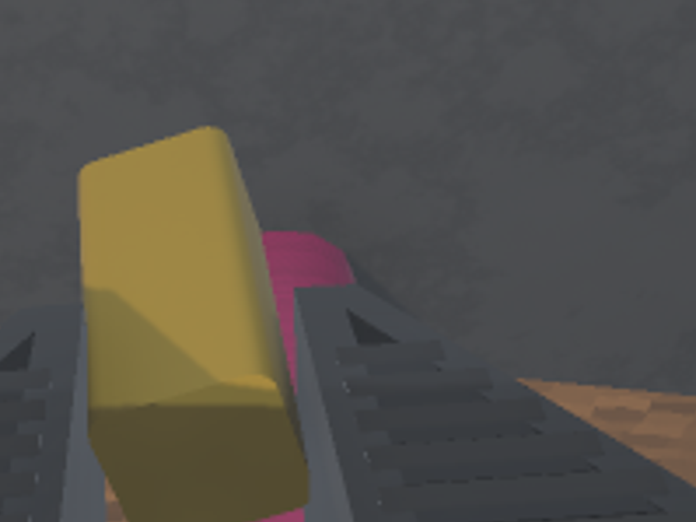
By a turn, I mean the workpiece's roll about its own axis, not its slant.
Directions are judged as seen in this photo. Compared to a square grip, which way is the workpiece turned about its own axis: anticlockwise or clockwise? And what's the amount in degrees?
anticlockwise, 14°

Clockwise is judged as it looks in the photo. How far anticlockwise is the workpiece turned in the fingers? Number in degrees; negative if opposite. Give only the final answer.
14

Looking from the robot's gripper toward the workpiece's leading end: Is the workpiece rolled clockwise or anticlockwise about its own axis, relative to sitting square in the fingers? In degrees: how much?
anticlockwise, 14°
